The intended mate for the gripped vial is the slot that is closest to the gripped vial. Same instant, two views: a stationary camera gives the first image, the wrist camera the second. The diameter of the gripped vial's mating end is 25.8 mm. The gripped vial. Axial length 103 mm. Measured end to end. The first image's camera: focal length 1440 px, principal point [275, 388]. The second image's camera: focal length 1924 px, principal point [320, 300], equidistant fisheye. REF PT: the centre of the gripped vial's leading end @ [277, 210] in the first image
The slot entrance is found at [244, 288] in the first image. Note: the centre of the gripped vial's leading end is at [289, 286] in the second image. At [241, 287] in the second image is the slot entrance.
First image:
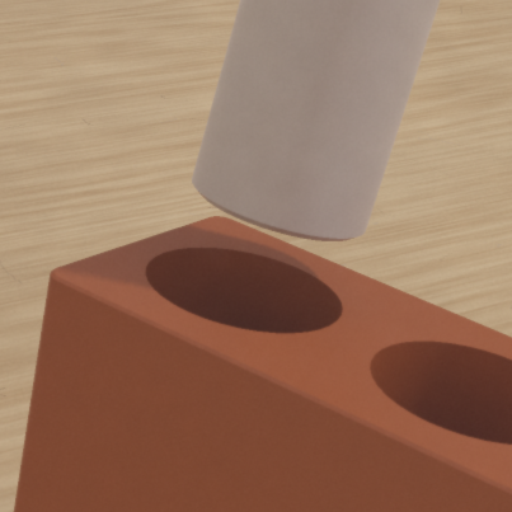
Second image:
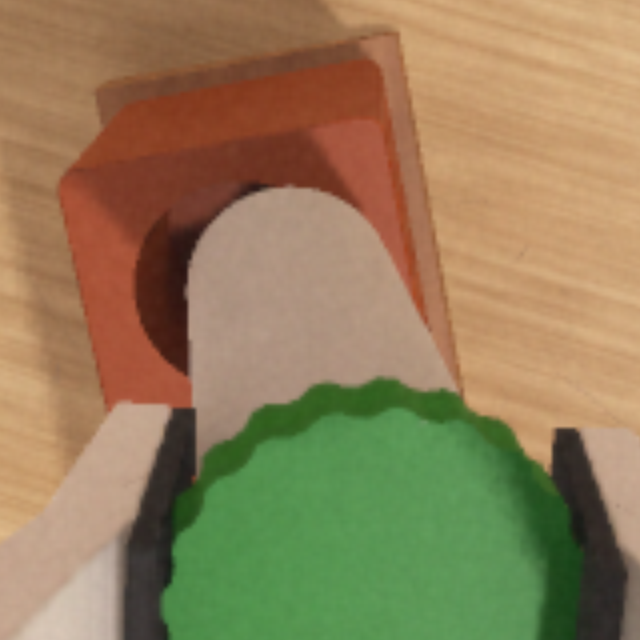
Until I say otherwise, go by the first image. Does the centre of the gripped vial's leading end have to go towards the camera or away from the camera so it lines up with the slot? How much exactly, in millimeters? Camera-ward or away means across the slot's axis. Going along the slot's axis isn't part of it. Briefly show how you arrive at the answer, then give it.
The first image: leading end at [277, 210], slot at [244, 288]
The second image: leading end at [289, 286], slot at [241, 287]
Let g be the gap along the axis, d the offset away from the first image's camera, and s the offset to the right in the first image
s ≈ 2.1 mm
In the first image it looks 11.8 mm out along the axis: 0.93 g + 0.38 d = 11.8
In the second image it looks -1.8 mm out along the axis: 0.24 g - 0.79 d + 0.57 s = -1.8
Solving: g = 9.9 mm, d = 6.8 mm
Answer: 6.8 mm towards

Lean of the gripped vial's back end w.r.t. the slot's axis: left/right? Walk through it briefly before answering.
Leading end at [277, 210]
30 mm back along its center line: [339, 2]
If it were straight, that would be at [324, 1]
The difference has a component of 15.1 px right
At about 7.44 px/mm, that's 15.1 / 7.44 = 2.0 mm
Its back end leans asin(2.0 / 30) = 4° that way, so its leading end points left
Answer: right

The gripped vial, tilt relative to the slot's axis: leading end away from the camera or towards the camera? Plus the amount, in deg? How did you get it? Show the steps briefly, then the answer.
Leading end at [277, 210]
30 mm back along its center line: [339, 2]
If it were straight, that would be at [324, 1]
The difference has a component of 3.3 px away from the camera
At about 1.42 px/mm, that's 3.3 / 1.42 = 2.3 mm
Its back end leans asin(2.3 / 30) = 4° that way, so its leading end points towards the camera
Answer: 4 deg towards
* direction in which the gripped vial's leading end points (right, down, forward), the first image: [-0.28, 0.89, 0.36]
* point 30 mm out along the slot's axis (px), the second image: [224, 348]
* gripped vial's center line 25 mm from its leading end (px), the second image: [303, 338]
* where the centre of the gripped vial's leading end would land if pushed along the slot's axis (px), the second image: [292, 268]
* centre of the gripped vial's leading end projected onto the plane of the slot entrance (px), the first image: [263, 274]

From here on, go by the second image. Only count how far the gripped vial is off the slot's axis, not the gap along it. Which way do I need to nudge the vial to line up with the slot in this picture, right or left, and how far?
Left, 6.7 mm

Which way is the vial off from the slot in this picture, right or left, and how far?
Right, 6.7 mm
